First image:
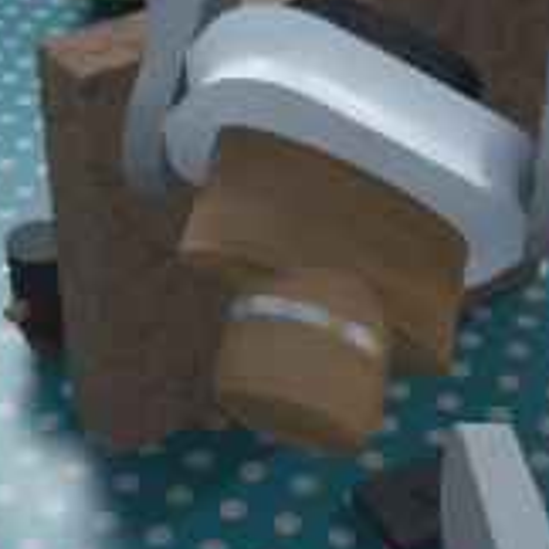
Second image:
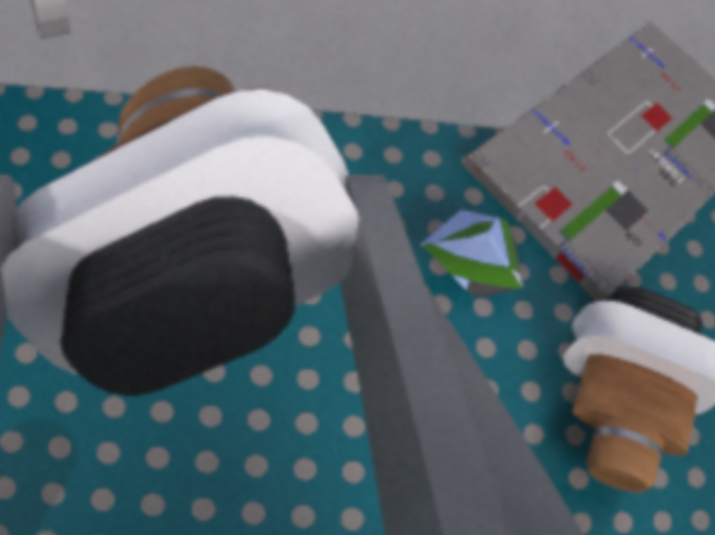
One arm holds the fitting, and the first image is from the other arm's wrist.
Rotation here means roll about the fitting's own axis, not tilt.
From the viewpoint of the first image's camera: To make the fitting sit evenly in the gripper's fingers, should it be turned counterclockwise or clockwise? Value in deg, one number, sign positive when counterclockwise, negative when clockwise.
31
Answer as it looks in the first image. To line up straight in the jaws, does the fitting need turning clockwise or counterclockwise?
Counterclockwise
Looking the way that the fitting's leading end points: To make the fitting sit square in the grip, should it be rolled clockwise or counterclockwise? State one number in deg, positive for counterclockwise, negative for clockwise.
-31
